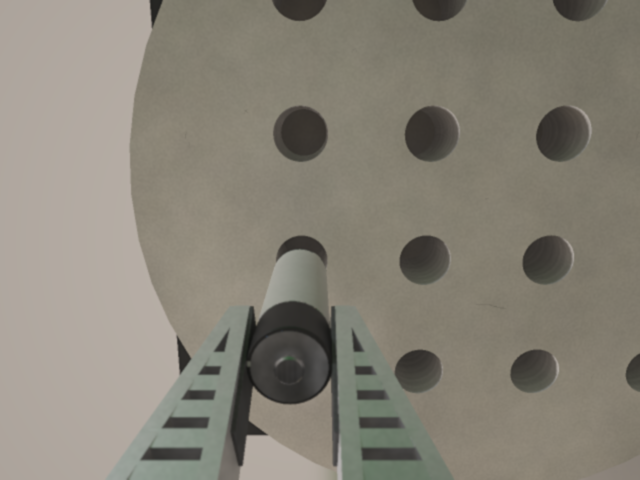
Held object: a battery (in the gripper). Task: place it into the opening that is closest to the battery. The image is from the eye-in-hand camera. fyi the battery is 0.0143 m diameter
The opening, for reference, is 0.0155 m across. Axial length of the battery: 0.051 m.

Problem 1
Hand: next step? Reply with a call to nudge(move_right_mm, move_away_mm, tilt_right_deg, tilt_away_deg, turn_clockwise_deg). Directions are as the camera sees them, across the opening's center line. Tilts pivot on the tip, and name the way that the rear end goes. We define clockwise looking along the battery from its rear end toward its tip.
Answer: nudge(0.0, 0.4, 0, 0, 0)
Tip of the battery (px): (300, 274)
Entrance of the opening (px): (301, 260)
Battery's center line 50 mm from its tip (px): (289, 367)
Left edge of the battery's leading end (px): (273, 271)
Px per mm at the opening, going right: 3.3
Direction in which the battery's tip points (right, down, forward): [-0.01, -0.24, 0.97]
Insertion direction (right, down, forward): [0.00, -0.24, 0.97]
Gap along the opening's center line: 14.4 mm
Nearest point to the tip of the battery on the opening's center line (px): (300, 275)
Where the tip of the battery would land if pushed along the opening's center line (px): (301, 259)
